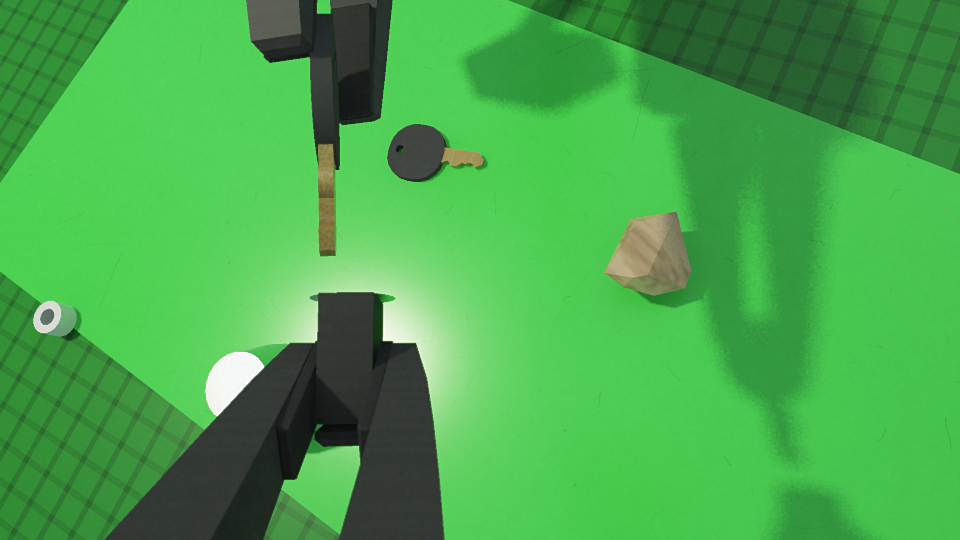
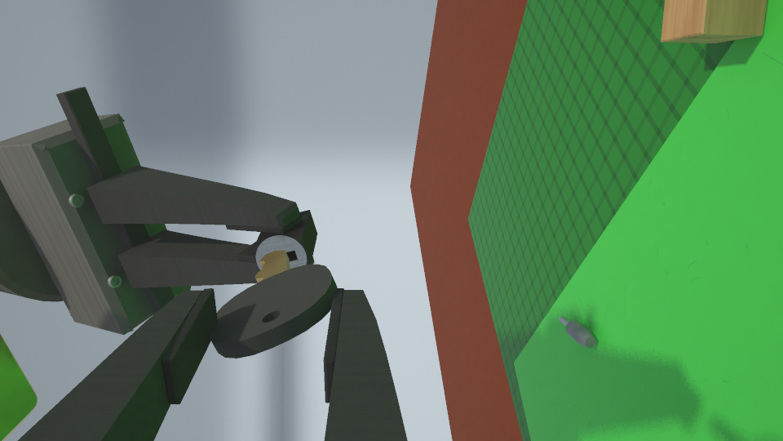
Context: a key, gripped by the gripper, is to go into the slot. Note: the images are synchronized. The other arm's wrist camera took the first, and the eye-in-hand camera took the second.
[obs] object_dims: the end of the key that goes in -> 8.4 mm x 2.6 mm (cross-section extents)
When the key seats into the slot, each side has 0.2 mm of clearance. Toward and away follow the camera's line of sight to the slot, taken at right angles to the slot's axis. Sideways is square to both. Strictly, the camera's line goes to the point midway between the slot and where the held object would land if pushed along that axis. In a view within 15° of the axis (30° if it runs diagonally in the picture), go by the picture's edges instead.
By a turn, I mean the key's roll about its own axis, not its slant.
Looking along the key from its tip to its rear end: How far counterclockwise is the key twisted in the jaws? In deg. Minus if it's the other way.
-22
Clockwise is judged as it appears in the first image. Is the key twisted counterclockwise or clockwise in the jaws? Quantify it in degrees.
Clockwise, 22 degrees
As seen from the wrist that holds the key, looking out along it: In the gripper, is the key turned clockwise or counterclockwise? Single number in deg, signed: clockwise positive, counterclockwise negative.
-22
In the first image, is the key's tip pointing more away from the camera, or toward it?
Toward
